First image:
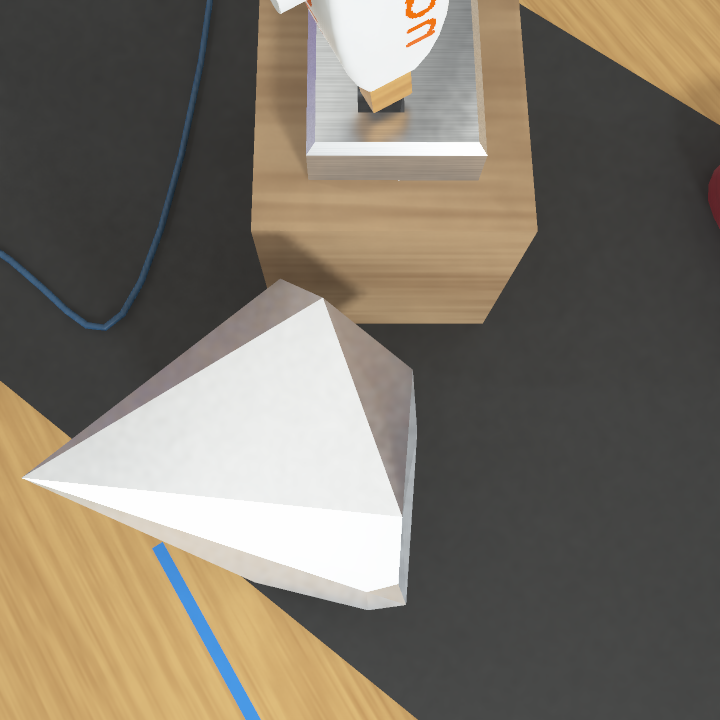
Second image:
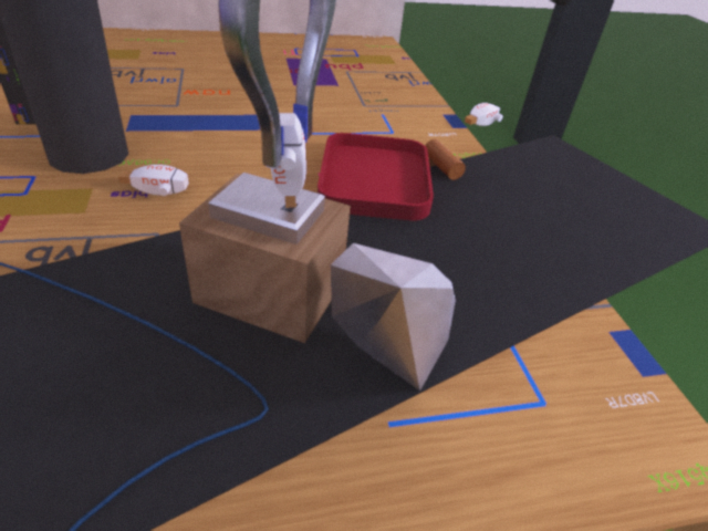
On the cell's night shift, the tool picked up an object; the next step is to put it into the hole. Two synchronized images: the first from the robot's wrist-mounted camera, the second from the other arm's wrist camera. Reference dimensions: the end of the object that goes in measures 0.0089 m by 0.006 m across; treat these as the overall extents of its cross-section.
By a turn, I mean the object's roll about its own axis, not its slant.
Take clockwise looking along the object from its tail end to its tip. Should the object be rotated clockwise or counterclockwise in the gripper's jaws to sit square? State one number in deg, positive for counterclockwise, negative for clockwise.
-27
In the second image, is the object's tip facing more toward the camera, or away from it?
Away
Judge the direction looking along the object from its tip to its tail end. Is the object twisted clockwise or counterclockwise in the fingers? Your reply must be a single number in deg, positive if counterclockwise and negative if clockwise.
-27
